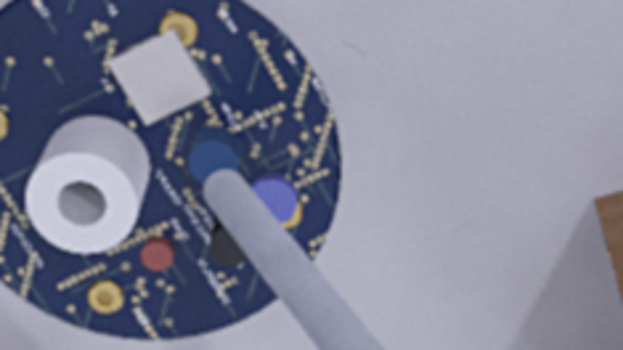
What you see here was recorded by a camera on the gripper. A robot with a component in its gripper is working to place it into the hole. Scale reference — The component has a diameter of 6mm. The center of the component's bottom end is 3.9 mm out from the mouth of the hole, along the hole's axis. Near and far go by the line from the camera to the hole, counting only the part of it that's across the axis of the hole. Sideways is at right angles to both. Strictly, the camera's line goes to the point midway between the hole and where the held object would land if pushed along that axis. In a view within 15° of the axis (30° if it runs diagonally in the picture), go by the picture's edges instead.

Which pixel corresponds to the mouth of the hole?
(81, 203)
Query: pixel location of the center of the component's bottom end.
(224, 189)
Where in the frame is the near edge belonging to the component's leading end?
(229, 170)
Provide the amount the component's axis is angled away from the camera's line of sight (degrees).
24°
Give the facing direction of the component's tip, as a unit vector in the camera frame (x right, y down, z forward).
[-0.42, -0.40, 0.81]
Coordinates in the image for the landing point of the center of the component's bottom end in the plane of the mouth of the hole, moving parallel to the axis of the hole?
(226, 179)
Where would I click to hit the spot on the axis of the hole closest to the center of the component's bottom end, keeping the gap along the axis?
(77, 214)
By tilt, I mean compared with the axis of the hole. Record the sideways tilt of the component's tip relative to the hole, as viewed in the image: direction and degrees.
Left, 18°
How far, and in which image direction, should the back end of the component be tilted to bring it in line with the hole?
18° to the left
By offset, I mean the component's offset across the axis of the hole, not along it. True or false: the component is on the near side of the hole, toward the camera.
True
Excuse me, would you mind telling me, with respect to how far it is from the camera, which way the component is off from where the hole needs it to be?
Too near the camera
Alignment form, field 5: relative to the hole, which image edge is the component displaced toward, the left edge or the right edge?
Right edge
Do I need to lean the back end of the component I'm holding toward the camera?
No.
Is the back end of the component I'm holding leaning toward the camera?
Yes.
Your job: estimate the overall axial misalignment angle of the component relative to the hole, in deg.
20°
